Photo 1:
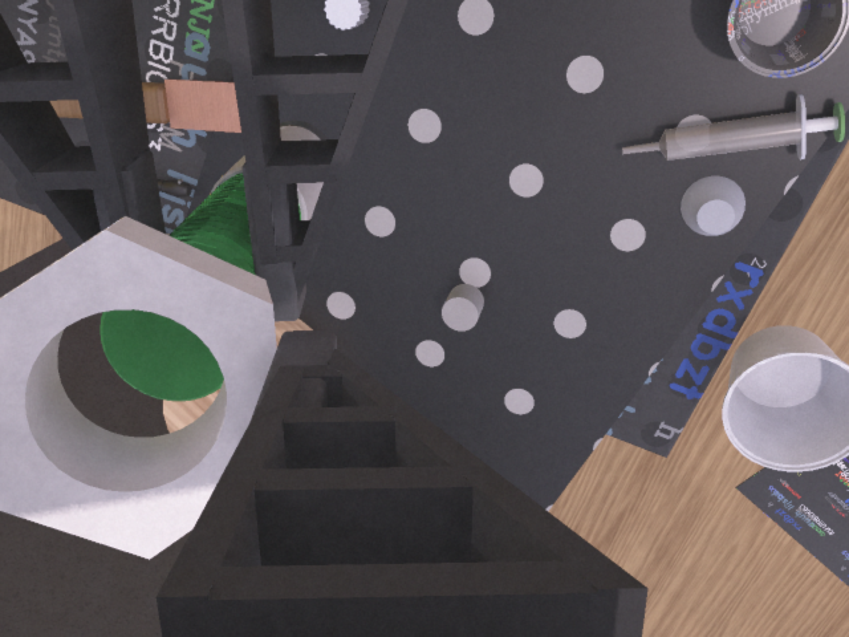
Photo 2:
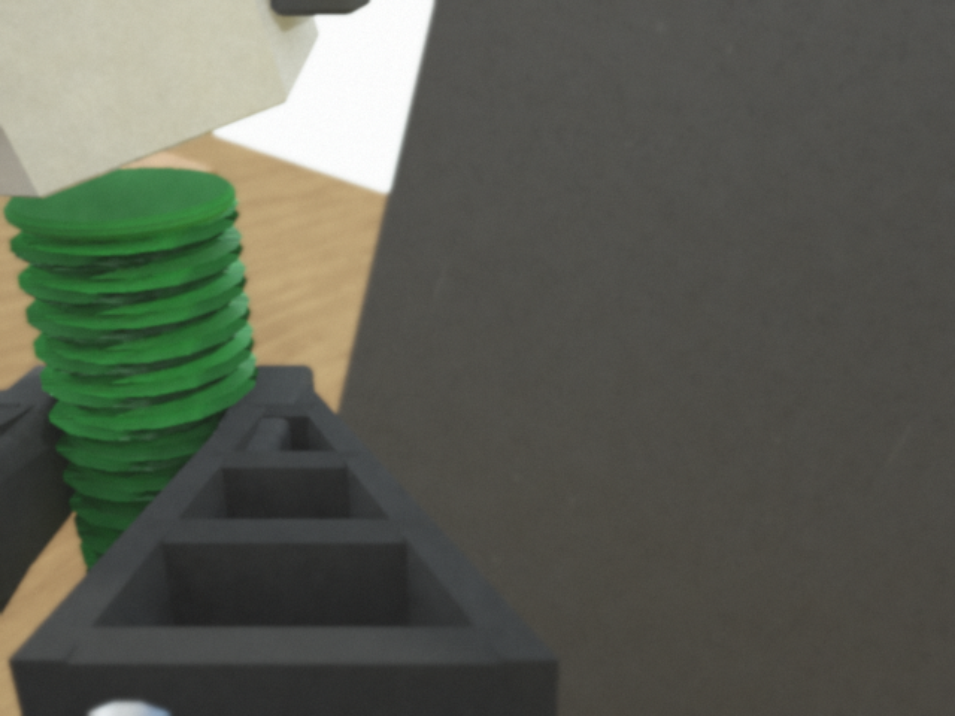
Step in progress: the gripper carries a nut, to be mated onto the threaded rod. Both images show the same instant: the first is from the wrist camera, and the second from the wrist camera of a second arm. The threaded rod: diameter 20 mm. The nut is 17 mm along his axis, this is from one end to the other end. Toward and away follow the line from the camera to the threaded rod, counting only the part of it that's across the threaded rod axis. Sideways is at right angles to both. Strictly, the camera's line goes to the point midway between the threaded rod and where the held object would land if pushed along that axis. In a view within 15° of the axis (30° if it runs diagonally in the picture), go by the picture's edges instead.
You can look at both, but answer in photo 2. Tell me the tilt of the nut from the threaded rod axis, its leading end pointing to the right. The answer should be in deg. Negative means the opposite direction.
15
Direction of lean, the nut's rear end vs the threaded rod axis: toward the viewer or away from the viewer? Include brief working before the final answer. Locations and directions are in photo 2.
If it were straight, the nut would be seen about 81° from end-on
It's seen about 78° from end-on
Its rear end leans 81 - 78 = 3° toward the viewer, so its leading end points away from the viewer
Final answer: Toward
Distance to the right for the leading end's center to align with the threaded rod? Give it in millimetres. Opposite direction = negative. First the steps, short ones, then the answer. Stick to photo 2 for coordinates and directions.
Leading end at (126, 110), threaded rod at (122, 191)
Gap along the axis ≈ 7.0 mm
Pushed straight on, it lands at (139, 191)
Its miss has a component of 16.6 px to the right
Scale that way ≈ 12.1 px/mm
Offset = 16.6 / 12.1 = 1.4 mm
Final answer: -1.4
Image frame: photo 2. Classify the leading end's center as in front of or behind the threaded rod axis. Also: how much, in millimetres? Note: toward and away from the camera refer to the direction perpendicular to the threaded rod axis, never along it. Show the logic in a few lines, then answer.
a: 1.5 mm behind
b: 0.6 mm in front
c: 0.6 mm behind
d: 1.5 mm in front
Photo 2: leading end at (126, 110), threaded rod at (122, 191)
Photo 1: leading end at (144, 361), threaded rod at (170, 340)
Let g be the gap along the axis, d the offset away from photo 2's camera, and s the offset to the right in photo 2
s ≈ 1.4 mm
In photo 2 it looks 6.6 mm out along the axis: 0.97 g + 0.24 d = 6.6
In photo 1 it looks -1.2 mm across the axis (right is positive): 0.86 d - 0.5 s = -1.2
Solving: g = 6.9 mm, d = -0.6 mm
Final answer: b
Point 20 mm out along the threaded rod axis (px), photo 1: (122, 409)
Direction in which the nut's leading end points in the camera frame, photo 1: [-0.24, -0.21, 0.95]
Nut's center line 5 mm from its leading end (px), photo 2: (99, 51)
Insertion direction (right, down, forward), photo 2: [0.00, 0.90, 0.43]
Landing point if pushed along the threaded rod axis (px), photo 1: (159, 340)
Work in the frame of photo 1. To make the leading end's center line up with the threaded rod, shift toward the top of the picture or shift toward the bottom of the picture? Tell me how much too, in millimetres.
0.0 mm
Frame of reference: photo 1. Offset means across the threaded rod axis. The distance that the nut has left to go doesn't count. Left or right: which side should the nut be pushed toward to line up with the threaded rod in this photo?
right
